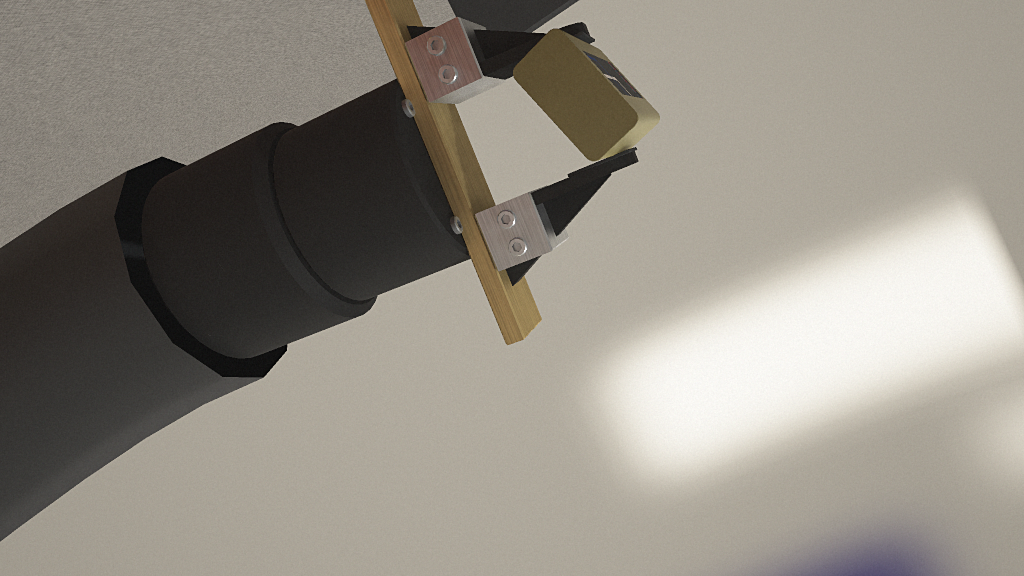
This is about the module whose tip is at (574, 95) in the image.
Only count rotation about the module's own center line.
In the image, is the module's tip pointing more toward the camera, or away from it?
toward
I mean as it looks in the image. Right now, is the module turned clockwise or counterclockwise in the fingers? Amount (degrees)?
21° counterclockwise
